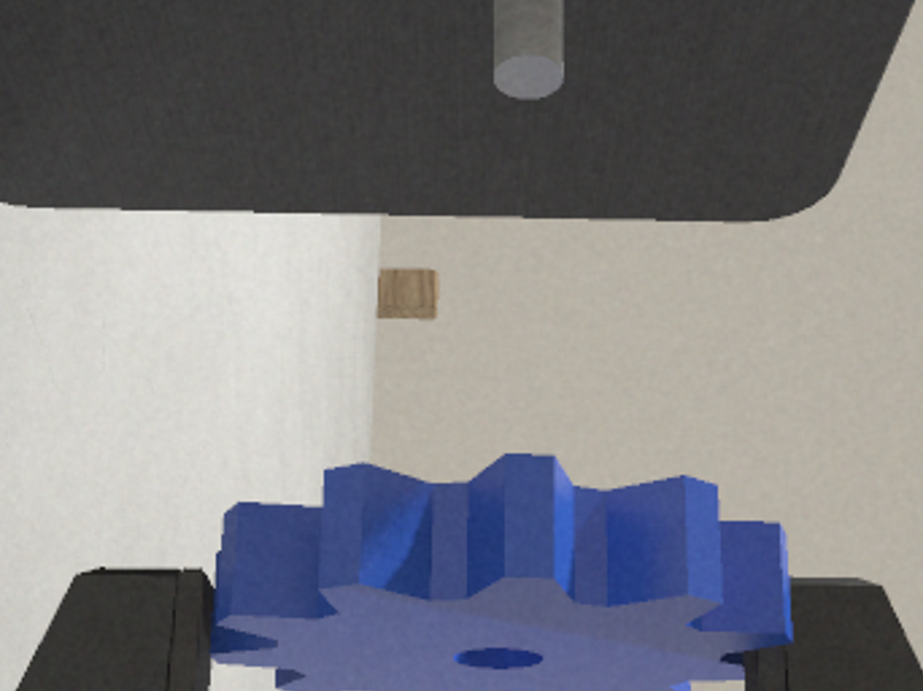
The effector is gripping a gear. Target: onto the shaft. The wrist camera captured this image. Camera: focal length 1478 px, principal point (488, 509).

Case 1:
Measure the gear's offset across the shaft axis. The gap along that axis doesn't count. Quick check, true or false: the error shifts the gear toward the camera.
True
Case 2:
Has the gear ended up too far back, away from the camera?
No
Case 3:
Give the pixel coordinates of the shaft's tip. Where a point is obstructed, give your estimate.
(528, 77)
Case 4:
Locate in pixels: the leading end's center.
(499, 555)
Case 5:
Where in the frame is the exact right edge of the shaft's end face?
(563, 77)
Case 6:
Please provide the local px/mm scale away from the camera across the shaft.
7.5
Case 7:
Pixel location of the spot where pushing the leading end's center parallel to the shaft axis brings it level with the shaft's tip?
(504, 70)
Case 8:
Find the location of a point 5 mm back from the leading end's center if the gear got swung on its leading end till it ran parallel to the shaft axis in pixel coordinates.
(499, 621)
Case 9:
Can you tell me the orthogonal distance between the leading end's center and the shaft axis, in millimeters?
2.2 mm
